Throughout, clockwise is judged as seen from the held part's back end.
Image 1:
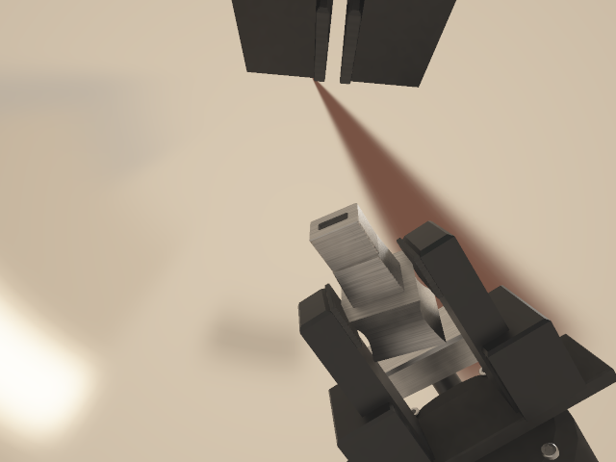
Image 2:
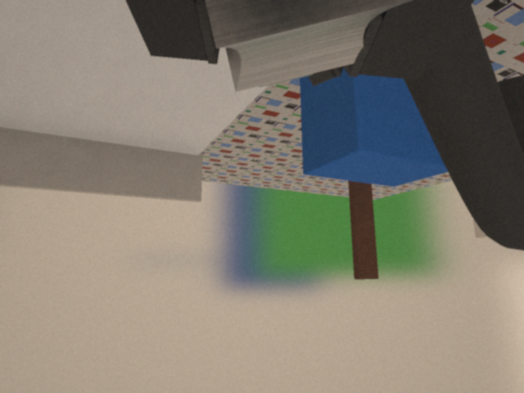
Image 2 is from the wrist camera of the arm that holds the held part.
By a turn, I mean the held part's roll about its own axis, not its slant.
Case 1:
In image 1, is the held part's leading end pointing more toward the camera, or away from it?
Toward
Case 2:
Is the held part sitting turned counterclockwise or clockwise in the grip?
Counterclockwise
